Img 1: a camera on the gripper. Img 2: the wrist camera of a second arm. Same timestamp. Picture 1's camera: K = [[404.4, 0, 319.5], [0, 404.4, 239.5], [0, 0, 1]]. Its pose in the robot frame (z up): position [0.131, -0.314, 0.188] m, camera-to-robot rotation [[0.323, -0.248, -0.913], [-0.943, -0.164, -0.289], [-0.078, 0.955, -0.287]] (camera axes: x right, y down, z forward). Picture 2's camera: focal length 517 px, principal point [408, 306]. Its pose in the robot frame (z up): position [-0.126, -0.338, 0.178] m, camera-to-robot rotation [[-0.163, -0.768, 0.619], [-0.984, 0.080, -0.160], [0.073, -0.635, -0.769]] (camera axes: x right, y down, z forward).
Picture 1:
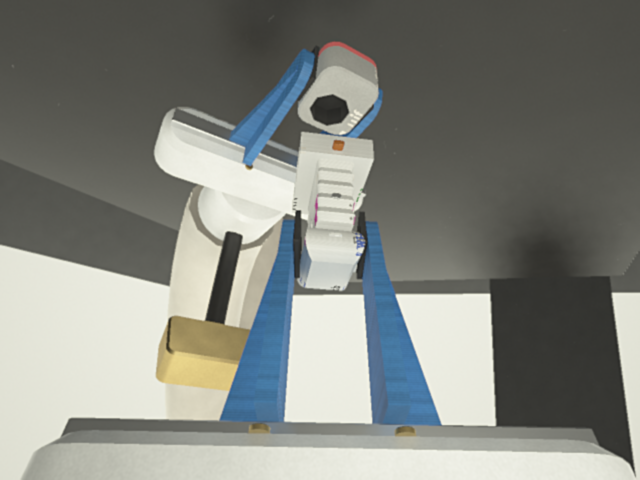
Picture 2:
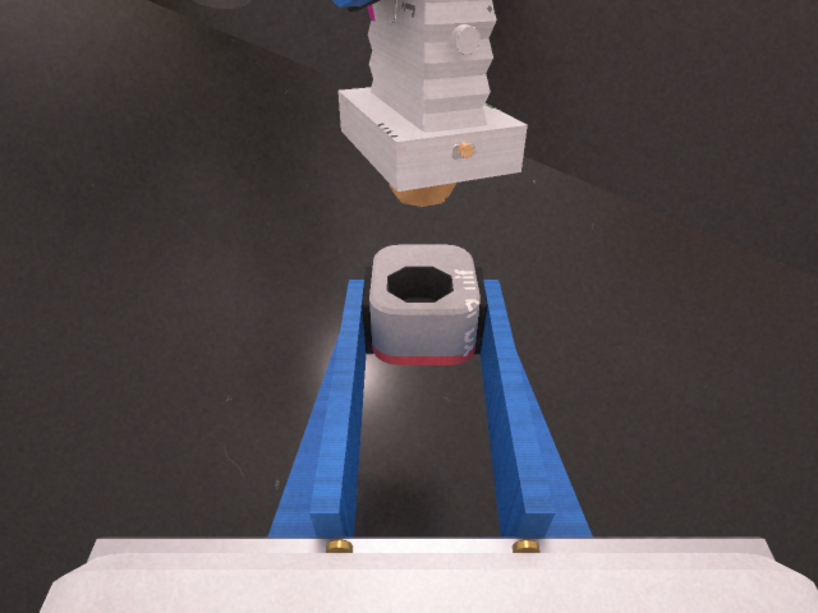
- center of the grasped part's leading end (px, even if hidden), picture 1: [329, 151]
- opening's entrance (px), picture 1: [329, 110]
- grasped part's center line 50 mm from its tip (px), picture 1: [328, 246]
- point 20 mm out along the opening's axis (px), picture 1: [329, 140]
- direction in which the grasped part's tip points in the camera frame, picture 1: [0.02, -0.85, 0.52]
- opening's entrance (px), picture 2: [419, 283]
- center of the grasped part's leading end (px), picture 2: [422, 194]
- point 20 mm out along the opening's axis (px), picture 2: [420, 218]
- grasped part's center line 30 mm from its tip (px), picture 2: [424, 65]
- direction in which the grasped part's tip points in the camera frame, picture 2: [0.00, 0.81, 0.59]
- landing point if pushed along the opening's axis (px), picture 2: [420, 283]
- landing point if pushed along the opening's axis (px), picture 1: [329, 110]
